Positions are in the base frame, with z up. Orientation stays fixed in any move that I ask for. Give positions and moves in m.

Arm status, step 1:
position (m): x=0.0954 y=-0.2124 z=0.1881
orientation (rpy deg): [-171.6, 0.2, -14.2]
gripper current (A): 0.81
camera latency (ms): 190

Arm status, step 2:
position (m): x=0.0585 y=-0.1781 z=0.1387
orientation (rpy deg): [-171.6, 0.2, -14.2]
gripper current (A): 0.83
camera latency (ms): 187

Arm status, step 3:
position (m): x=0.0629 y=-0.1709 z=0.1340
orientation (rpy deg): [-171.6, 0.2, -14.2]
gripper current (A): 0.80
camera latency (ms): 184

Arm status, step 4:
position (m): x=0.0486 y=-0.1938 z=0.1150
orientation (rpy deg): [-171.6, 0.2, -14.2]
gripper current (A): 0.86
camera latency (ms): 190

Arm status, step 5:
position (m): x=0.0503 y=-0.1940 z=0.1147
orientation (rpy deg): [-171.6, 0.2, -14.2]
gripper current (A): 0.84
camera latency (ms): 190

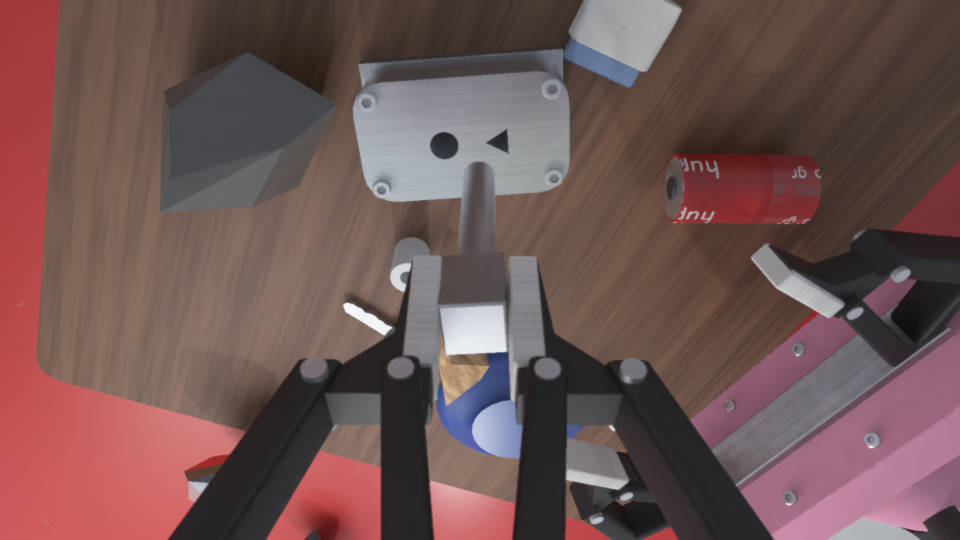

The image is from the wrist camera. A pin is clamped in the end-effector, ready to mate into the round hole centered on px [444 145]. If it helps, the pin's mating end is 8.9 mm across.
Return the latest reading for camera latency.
190 ms
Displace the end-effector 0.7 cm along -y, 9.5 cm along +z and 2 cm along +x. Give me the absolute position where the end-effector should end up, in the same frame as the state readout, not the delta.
x=0.0703 y=-0.2010 z=0.2097
